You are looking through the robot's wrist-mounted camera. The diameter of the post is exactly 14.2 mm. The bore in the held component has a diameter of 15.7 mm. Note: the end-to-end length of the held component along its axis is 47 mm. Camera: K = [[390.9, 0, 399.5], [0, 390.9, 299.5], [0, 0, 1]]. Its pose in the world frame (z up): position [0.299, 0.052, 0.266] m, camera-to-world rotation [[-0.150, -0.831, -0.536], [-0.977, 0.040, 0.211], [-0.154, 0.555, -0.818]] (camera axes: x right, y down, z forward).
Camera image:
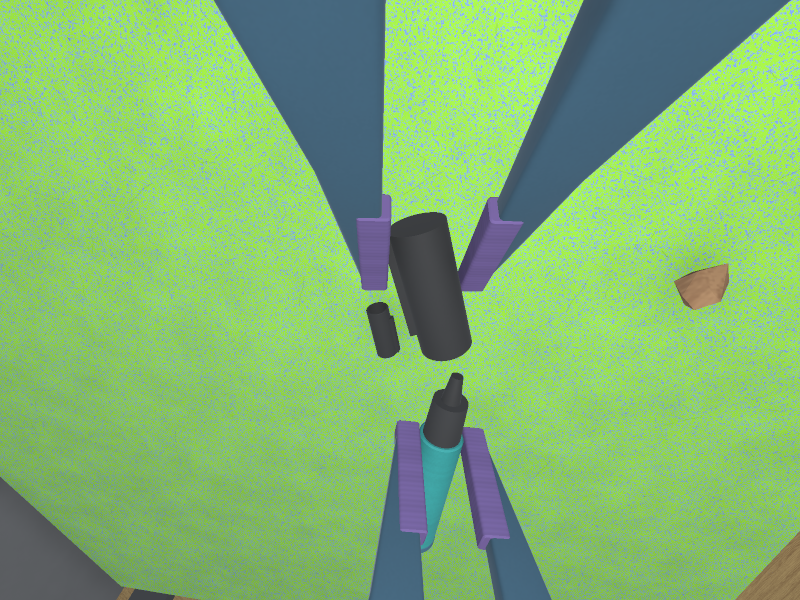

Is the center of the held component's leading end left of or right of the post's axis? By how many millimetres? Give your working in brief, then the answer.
Leading end at [446, 344], post at [457, 376]
Gap along the axis ≈ 6.0 mm
Pushed straight on, it lands at [442, 358]
Its miss has a component of 18.6 px left
Scale that way ≈ 2.85 px/mm
Offset = 18.6 / 2.85 = 6.5 mm
Answer: 6.5 mm left

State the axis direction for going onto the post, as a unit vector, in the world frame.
[-0.94, 0.28, 0.19]

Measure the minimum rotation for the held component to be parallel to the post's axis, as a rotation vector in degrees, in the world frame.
[-2, 10, -23]

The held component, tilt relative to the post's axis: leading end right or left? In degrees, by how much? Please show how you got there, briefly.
Leading end at [446, 344]
30 mm back along its center line: [428, 272]
If it were straight, that would be at [465, 267]
The difference has a component of 33.7 px left
At about 3.06 px/mm, that's 33.7 / 3.06 = 11.0 mm
Its rear end leans asin(11.0 / 30) = 22° that way, so its leading end points right
Answer: 22 deg right

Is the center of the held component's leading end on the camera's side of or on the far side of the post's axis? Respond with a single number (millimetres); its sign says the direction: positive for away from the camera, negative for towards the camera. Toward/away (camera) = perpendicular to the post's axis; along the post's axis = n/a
8.7

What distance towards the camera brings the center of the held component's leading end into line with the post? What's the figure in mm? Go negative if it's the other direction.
8.7

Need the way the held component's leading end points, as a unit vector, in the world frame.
[-0.99, -0.11, 0.03]

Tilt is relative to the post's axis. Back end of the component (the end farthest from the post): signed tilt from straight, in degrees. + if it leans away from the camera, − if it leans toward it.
-12°

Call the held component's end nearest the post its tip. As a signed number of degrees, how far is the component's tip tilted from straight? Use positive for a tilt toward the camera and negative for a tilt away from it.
-12°

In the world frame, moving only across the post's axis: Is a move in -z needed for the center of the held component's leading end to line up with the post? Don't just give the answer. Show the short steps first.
Move right ≈ 6.5 mm, along [-0.26, -0.96, 0.12]
Move away from the camera ≈ -8.7 mm, along [-0.22, -0.07, -0.97]
z: 6.5 × 0.12 + -8.7 × -0.97 = 9.2 mm
Answer: no

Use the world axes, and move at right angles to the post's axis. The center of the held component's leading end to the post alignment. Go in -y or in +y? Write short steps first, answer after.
Move right ≈ 6.5 mm, along [-0.26, -0.96, 0.12]
Move away from the camera ≈ -8.7 mm, along [-0.22, -0.07, -0.97]
y: 6.5 × -0.96 + -8.7 × -0.07 = -5.6 mm
Answer: -y
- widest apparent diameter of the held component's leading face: 51 px
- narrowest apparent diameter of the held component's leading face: 31 px
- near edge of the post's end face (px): [456, 379]
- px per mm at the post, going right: 3.0
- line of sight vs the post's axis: 57 deg
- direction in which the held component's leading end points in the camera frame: [0.25, 0.84, 0.49]
